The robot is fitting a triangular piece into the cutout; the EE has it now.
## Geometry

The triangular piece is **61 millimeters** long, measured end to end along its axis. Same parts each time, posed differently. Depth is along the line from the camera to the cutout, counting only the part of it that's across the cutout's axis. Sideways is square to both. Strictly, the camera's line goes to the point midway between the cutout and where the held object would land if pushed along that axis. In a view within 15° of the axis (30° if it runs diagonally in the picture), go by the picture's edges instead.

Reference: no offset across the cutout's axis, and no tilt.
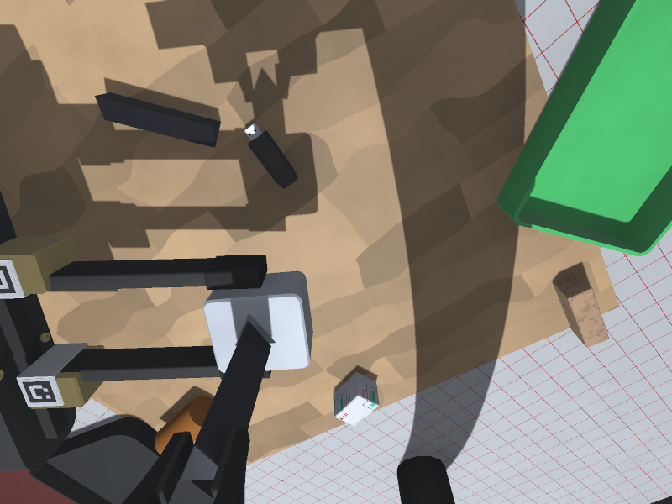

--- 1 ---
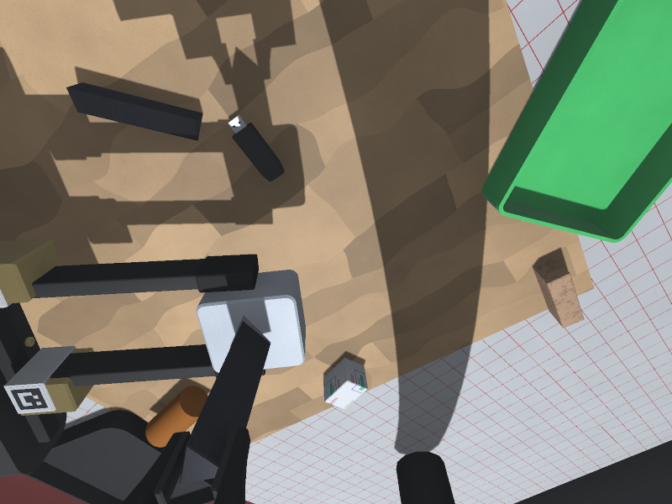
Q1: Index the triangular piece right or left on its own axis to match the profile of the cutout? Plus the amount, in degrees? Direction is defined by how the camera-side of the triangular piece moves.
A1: right, 9 degrees
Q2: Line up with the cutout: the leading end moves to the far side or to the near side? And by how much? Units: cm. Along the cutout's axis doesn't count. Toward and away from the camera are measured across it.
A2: far side, 0.14 cm
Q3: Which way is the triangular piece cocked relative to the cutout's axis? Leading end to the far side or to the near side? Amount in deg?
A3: far side, 2 degrees
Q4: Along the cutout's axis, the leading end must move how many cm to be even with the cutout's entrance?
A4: 0.34 cm

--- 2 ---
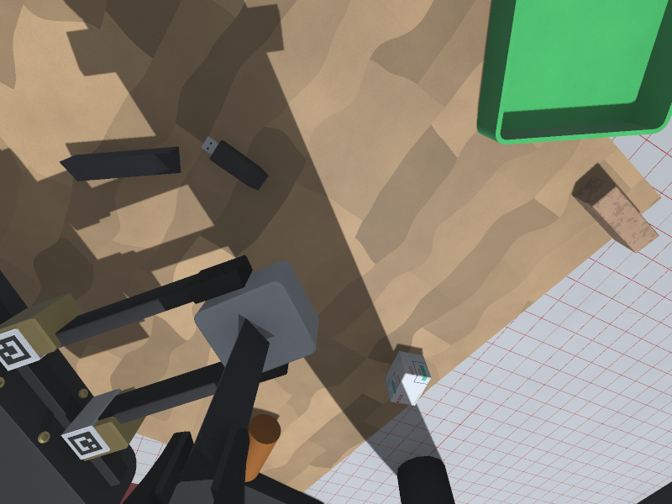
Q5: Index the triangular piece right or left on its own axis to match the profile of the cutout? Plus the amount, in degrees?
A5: left, 19 degrees
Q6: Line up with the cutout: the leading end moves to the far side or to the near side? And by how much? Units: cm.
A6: near side, 0.01 cm
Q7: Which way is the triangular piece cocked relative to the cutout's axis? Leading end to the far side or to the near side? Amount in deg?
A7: near side, 1 degree
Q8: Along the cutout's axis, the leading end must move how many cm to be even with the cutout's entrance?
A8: 0.10 cm

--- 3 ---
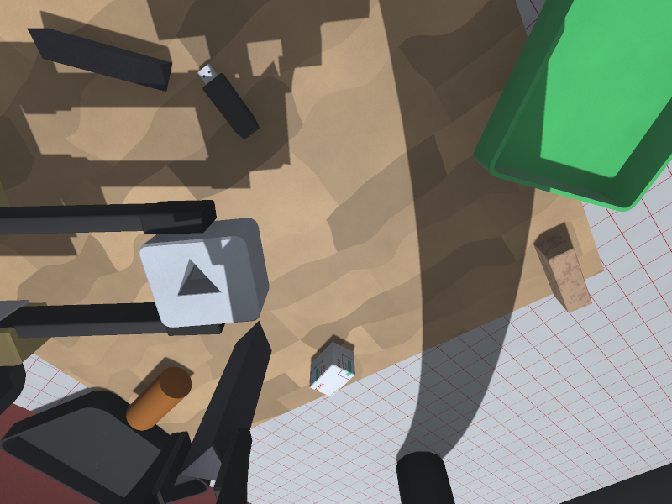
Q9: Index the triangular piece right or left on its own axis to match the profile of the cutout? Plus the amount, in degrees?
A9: left, 19 degrees
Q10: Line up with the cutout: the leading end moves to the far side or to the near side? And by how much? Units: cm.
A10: near side, 1.21 cm
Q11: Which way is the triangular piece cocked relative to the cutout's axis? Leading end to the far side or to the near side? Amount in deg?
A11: far side, 2 degrees
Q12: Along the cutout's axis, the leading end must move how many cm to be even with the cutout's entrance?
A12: 0.04 cm

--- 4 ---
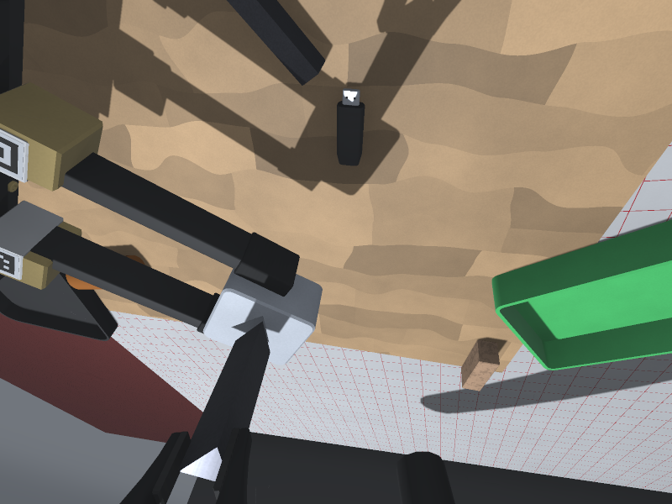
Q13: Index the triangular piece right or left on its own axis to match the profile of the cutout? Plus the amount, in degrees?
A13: right, 8 degrees
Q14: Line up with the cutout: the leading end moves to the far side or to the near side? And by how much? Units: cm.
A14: far side, 0.19 cm
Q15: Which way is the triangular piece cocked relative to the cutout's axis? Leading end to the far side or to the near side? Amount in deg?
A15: far side, 20 degrees
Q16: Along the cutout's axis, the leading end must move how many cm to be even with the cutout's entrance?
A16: 0.53 cm

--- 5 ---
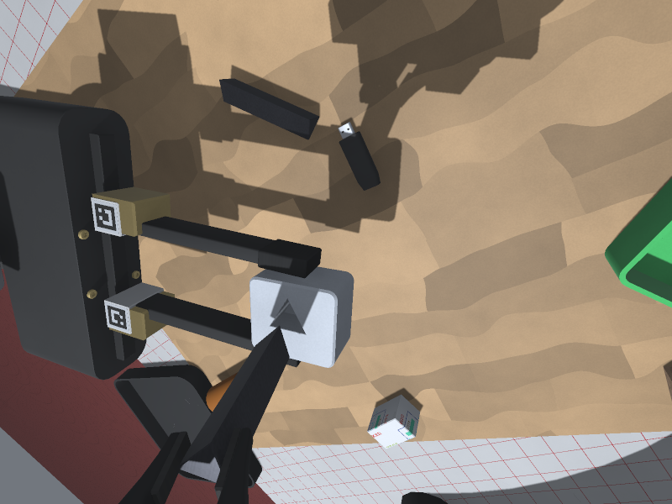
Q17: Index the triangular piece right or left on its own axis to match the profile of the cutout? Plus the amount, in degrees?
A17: left, 14 degrees
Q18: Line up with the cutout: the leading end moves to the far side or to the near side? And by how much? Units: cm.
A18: near side, 0.48 cm
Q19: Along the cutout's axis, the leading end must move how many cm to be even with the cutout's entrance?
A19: 1.02 cm

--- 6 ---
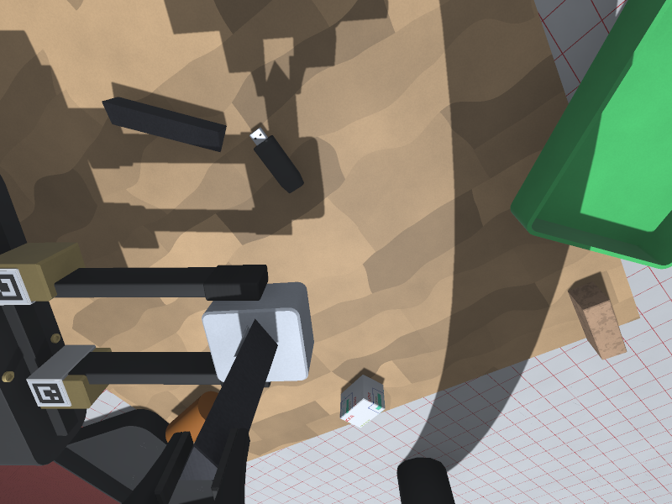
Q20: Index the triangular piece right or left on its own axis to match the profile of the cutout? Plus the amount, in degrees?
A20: left, 1 degree
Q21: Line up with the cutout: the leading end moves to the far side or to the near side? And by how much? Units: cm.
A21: far side, 0.66 cm
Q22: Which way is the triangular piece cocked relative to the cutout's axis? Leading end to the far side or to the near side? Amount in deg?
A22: far side, 1 degree
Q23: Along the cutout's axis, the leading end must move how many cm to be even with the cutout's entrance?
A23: 0.06 cm

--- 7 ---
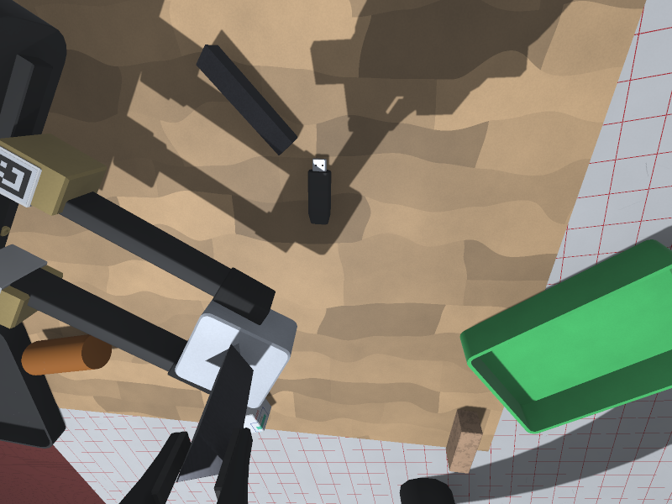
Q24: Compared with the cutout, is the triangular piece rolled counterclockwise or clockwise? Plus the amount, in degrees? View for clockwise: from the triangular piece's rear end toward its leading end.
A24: counterclockwise, 34 degrees
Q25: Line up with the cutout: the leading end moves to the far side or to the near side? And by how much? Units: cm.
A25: far side, 0.17 cm
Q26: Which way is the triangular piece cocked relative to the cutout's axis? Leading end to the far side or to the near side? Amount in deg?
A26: far side, 16 degrees
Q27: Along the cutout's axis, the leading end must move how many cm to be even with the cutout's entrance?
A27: 0.19 cm
